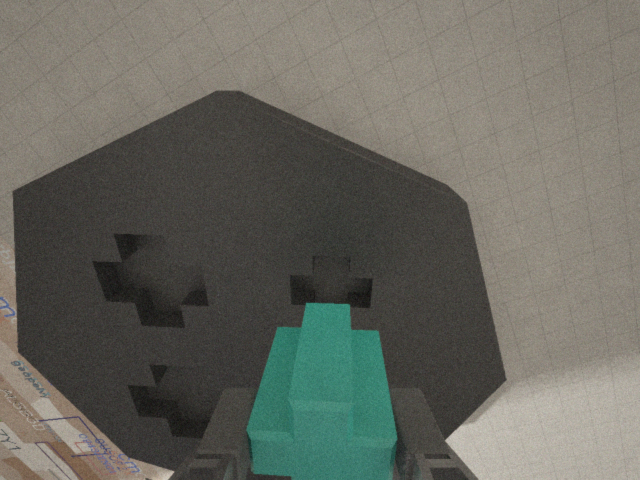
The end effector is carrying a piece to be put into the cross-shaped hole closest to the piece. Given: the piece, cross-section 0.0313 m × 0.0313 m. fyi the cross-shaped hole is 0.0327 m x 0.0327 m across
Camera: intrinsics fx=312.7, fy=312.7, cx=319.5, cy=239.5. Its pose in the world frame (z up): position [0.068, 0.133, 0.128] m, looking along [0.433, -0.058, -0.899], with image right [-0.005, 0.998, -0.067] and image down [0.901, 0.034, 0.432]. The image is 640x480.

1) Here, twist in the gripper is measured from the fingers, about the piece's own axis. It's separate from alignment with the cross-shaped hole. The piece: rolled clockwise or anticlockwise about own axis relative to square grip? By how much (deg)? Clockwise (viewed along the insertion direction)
0°
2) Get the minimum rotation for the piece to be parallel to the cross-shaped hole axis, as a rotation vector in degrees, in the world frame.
[0, 5, 0]
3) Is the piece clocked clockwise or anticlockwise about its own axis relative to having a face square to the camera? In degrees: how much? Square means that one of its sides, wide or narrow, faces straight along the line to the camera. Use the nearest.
2° anticlockwise
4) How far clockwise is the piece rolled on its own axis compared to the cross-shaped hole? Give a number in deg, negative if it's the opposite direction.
-1
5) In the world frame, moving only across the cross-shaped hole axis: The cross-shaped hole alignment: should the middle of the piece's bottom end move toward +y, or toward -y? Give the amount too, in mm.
0 mm
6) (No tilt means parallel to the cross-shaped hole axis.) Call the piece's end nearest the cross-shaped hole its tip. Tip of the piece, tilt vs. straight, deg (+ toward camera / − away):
-5°
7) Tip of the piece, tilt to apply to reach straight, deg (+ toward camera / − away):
5°
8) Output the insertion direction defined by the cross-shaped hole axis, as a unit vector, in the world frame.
[0.00, 0.00, -1.00]
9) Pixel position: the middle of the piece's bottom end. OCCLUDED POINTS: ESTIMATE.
[327, 343]
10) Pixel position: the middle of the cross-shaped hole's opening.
[330, 292]
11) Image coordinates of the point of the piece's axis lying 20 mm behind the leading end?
[324, 394]
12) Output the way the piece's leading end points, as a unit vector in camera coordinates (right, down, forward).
[0.06, -0.36, 0.93]
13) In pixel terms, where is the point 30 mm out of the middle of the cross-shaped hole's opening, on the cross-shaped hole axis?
[327, 346]
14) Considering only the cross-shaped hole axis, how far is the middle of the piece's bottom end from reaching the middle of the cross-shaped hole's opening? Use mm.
28 mm
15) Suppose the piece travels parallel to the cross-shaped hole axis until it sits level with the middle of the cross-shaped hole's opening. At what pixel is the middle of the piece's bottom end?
[330, 292]
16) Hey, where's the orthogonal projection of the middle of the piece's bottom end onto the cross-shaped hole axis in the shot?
[327, 343]
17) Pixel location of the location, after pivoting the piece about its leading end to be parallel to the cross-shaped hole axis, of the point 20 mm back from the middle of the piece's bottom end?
[324, 398]
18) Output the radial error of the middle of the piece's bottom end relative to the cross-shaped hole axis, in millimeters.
0
